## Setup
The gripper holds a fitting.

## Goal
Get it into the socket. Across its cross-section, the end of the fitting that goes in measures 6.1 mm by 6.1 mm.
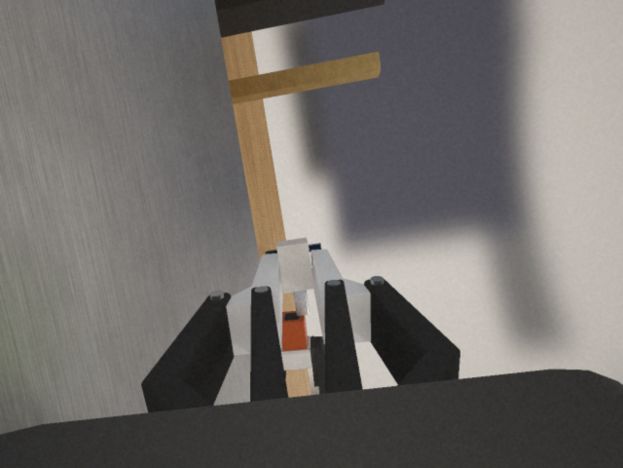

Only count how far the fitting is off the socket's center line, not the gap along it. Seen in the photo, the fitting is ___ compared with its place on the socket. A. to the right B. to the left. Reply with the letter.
A
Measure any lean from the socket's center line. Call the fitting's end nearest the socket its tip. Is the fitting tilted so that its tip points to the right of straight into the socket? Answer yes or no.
yes
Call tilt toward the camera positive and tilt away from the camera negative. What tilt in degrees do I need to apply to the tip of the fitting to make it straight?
-5.4°
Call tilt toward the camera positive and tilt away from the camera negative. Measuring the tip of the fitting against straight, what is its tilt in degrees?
+5.4°
